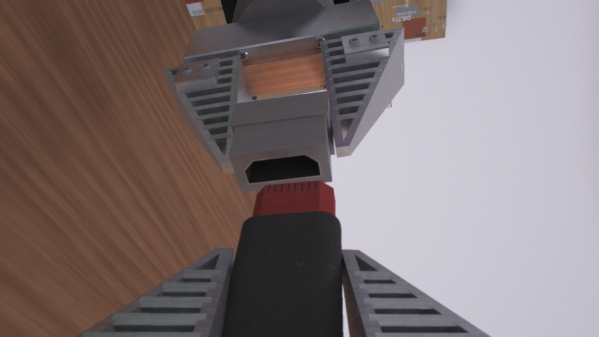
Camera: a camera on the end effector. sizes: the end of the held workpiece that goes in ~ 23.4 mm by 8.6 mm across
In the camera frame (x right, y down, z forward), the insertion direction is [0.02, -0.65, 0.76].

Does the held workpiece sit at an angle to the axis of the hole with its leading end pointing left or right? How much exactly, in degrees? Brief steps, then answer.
Leading end at [295, 192]
30 mm back along its center line: [286, 275]
If it were straight, that would be at [292, 276]
The difference has a component of 5.5 px left
At about 4.05 px/mm, that's 5.5 / 4.05 = 1.4 mm
Its tail end leans asin(1.4 / 30) = 3° that way, so its leading end points right
Answer: Right, 3°
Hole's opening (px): [281, 168]
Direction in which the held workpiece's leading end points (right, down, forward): [0.06, -0.64, 0.77]
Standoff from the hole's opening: 10.9 mm
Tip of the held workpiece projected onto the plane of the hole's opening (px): [296, 169]
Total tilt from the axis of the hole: 3°
